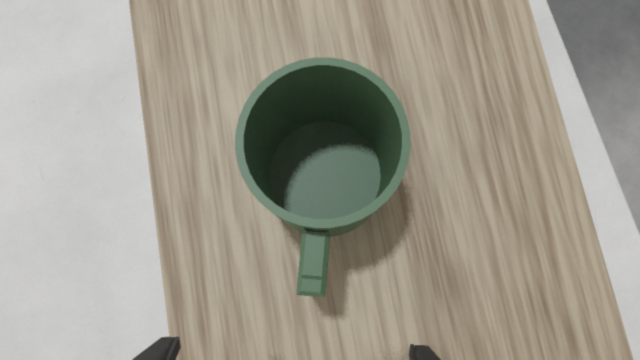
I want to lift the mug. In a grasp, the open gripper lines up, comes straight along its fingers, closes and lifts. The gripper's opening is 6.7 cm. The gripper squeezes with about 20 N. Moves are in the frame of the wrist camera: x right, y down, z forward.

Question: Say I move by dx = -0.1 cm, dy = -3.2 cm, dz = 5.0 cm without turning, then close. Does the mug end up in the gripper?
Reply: No.
